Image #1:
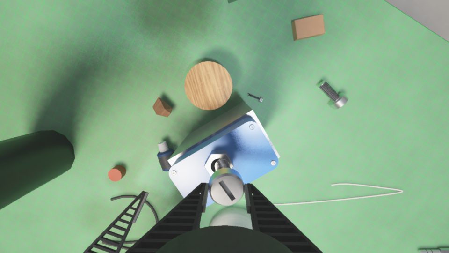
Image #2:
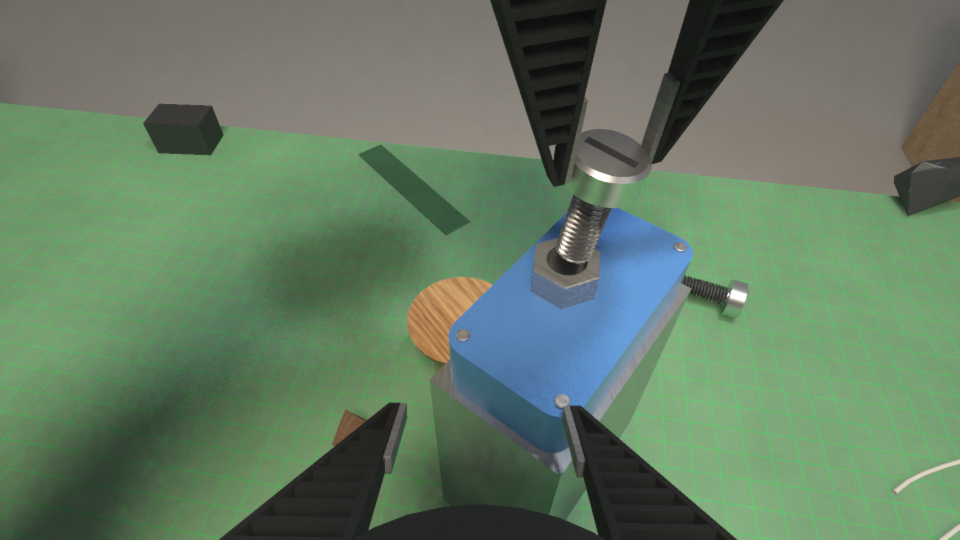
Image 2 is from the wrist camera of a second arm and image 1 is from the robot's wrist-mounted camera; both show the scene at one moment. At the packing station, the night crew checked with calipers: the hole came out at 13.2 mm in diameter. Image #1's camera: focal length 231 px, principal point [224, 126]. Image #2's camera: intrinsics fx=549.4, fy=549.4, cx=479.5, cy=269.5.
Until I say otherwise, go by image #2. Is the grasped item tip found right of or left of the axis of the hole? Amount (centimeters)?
0.15 cm right
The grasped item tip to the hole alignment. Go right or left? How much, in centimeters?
0.15 cm left
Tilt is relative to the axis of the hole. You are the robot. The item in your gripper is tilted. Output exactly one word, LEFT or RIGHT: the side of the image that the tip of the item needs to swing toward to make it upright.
RIGHT
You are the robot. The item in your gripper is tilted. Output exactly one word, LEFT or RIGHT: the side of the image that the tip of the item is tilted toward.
LEFT
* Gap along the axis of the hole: 0.21 cm
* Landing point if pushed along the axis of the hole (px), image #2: [572, 254]
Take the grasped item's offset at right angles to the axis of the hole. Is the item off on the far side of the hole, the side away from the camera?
Yes
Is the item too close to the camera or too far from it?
Too far
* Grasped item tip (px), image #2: [573, 250]
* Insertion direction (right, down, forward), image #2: [-0.01, 0.67, 0.75]
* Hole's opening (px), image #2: [567, 260]
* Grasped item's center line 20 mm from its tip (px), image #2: [591, 204]
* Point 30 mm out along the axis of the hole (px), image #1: [217, 181]
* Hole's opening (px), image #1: [218, 166]
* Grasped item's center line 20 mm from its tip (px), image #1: [224, 177]
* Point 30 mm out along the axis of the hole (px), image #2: [580, 186]
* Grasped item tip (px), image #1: [222, 165]
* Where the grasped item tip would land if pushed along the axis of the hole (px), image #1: [222, 164]
